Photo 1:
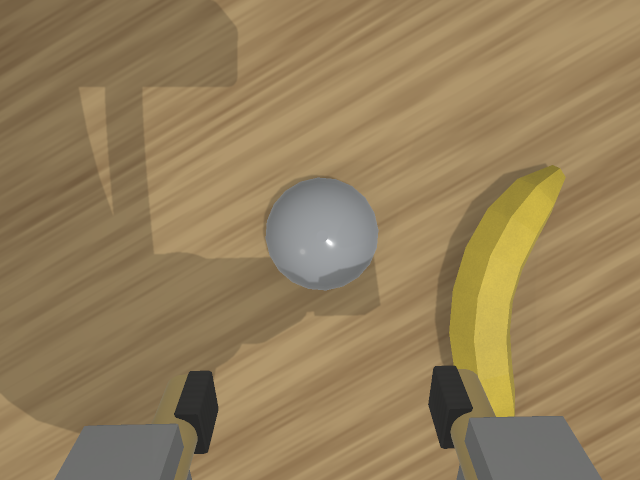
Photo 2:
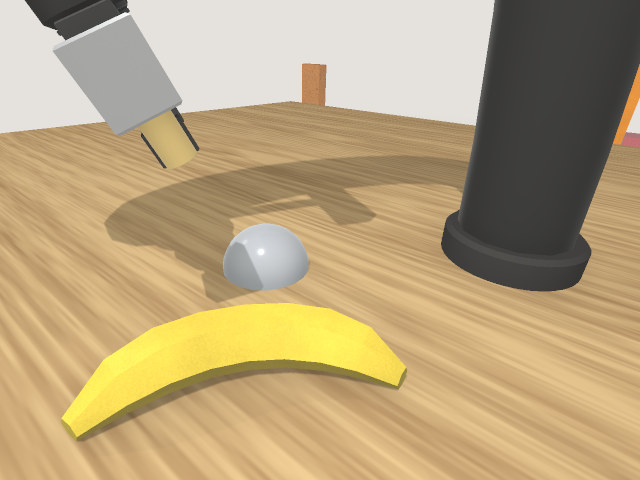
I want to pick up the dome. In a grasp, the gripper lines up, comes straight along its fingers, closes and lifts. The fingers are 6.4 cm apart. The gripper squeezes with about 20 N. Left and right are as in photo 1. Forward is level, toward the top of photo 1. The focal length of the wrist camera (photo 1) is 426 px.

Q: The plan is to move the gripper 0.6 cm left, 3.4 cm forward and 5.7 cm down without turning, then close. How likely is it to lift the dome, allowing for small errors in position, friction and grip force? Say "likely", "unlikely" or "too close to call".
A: unlikely

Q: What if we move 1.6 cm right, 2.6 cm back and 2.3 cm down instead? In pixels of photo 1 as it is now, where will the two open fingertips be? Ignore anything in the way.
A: [277, 435] and [457, 431]

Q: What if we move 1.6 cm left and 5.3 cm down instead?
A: [209, 339] and [360, 336]

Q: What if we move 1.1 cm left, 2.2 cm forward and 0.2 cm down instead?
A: [179, 315] and [392, 311]

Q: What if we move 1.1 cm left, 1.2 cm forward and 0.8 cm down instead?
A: [187, 341] and [390, 337]

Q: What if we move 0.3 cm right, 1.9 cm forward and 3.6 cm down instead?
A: [245, 303] and [413, 300]

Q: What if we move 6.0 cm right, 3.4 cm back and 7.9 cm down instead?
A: [379, 393] and [510, 390]

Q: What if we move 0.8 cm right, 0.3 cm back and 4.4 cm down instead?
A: [262, 353] and [421, 350]
